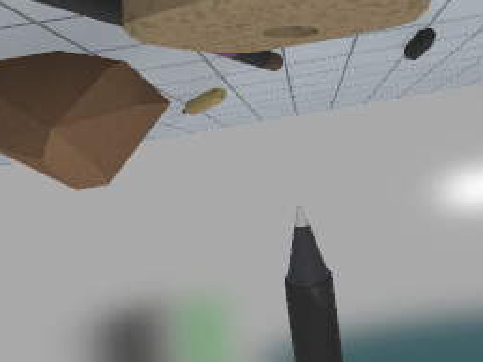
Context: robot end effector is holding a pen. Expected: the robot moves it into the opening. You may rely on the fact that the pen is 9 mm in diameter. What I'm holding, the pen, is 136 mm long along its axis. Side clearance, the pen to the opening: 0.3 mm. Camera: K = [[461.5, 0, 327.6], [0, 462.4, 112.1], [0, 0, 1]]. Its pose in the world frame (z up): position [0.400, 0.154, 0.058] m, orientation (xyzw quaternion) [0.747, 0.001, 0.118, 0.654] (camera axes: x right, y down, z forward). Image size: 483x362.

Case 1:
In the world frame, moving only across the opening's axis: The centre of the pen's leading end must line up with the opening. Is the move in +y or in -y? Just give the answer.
+y

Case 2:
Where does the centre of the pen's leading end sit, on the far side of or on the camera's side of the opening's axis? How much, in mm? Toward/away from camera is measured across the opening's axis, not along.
Far side, 4 mm

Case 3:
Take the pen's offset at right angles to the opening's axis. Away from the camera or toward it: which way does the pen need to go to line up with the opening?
toward

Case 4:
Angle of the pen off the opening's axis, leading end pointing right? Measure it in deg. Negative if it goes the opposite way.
-4.5

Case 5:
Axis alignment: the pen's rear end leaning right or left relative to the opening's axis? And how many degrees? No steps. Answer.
Right, 4.5°

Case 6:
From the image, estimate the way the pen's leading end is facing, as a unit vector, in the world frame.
[0.02, 0.22, -0.97]

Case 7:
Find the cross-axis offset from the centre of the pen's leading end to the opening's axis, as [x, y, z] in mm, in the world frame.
[-0.5, 4.2, 0.4]

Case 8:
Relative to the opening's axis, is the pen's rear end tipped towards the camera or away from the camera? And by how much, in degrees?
Away, 6.9°

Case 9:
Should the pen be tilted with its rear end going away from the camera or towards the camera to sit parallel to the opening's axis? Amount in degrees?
Towards, 6.9°

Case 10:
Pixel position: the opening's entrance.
[290, 32]

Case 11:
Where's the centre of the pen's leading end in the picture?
[299, 206]

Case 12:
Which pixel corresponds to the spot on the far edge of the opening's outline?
[291, 37]

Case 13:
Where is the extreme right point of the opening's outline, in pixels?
[318, 31]

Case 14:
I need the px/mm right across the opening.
5.8

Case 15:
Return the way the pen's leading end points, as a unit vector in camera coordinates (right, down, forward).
[-0.12, -0.99, -0.10]

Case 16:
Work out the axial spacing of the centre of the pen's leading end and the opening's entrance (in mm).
31 mm

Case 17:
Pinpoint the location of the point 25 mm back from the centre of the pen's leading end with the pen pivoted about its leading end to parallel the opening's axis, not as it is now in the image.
[305, 346]

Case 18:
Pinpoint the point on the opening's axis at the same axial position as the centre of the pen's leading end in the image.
[299, 211]
